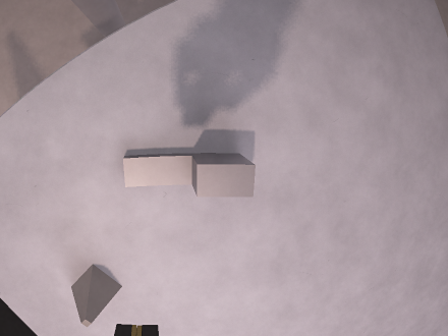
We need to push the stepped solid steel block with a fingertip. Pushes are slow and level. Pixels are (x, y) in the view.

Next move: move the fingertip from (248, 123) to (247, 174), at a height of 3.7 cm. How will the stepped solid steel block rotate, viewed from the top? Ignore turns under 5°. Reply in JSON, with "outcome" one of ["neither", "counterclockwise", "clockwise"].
{"outcome": "clockwise"}
